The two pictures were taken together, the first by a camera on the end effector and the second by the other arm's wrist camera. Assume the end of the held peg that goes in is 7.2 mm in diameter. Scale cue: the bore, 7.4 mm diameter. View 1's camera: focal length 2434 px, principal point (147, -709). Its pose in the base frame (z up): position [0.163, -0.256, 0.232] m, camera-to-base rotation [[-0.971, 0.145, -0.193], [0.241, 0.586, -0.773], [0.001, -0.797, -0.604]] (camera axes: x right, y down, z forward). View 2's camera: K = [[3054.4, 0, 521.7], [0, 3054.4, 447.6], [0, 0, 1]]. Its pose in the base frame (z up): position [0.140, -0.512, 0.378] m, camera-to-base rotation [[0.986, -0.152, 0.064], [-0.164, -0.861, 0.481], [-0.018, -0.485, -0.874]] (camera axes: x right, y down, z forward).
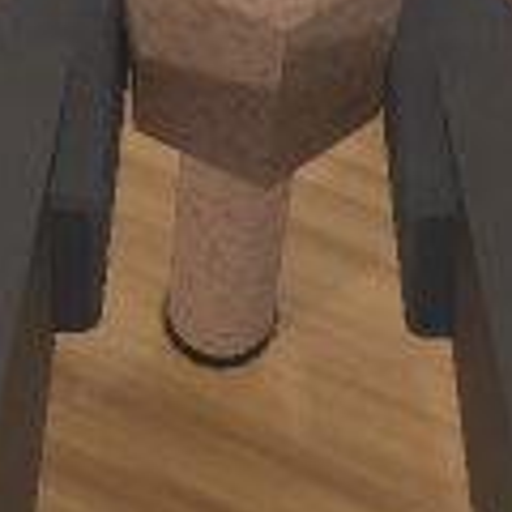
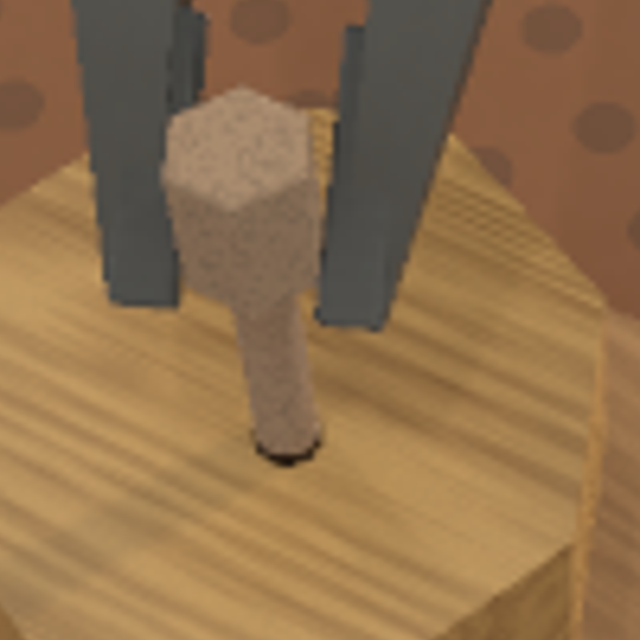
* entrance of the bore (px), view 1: (219, 313)
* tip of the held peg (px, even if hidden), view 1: (220, 309)
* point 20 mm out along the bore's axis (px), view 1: (225, 139)
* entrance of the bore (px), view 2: (288, 436)
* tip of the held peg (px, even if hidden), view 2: (288, 434)
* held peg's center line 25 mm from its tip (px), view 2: (263, 298)
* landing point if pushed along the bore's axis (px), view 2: (288, 436)
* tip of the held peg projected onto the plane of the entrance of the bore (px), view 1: (220, 313)
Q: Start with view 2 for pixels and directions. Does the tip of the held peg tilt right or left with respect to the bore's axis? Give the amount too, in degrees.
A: 0°
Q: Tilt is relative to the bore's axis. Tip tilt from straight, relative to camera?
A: 6° toward the camera.
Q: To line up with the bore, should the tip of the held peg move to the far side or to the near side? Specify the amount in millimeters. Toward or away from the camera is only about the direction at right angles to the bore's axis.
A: 0.0 mm
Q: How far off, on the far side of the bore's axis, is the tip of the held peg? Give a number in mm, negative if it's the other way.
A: 0.0
